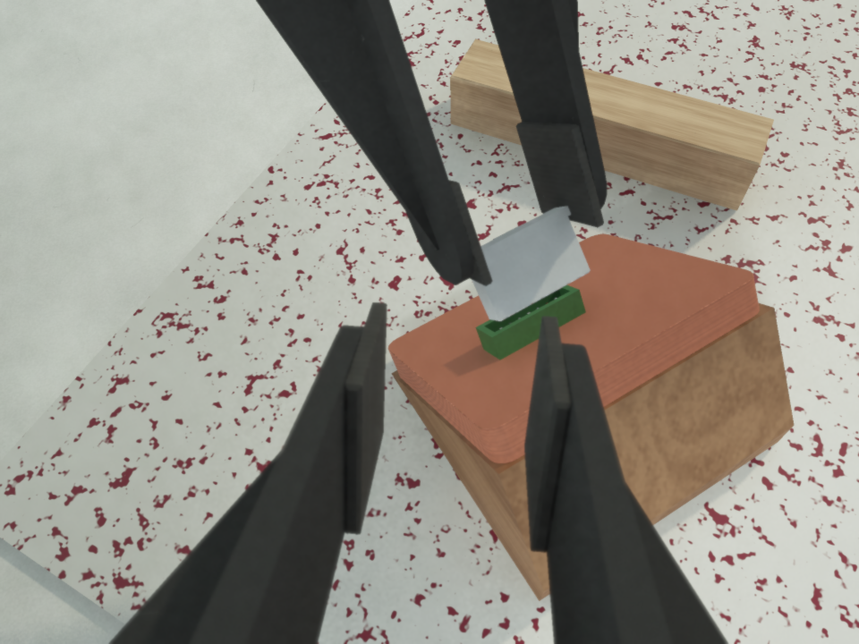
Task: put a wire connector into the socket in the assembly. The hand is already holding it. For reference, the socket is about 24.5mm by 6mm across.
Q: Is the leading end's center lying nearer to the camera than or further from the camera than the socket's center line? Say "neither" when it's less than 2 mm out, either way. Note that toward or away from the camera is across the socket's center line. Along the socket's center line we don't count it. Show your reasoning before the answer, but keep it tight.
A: Leading end at [540, 296], socket at [527, 308]
Gap along the axis ≈ 17.5 mm
Pushed straight in, it lands at [561, 362]
Its miss has a component of 61.1 px nearer to the camera
Scale that way ≈ 1.85 px/mm
Offset = 61.1 / 1.85 = 33.0 mm
So: nearer
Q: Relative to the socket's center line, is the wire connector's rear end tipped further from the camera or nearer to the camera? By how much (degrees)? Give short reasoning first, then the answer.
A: If it were straight, the wire connector would be seen about 65° from end-on
It's seen about 77° from end-on
Its rear end leans 77 - 65 = 12° further from the camera, so its leading end points nearer to the camera
So: 12 deg further
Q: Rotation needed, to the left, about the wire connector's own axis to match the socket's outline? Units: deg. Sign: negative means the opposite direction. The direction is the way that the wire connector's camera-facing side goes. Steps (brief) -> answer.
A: Across its leading end, its midline runs from [494, 321] to [584, 271]
Matched to the socket, that would run from [494, 321] to [584, 271]
So it's rolled about 0°
So: 0
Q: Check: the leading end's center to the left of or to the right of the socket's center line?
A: right
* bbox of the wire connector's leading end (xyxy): [489, 271, 590, 322]
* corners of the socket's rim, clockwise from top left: [484, 326], [558, 286], [570, 291], [494, 332]
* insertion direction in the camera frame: [0.33, 0.85, 0.40]
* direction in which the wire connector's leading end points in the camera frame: [0.42, 0.89, 0.20]
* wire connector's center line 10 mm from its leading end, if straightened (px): [527, 255]
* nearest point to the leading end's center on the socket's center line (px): [508, 250]
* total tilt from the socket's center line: 12 deg
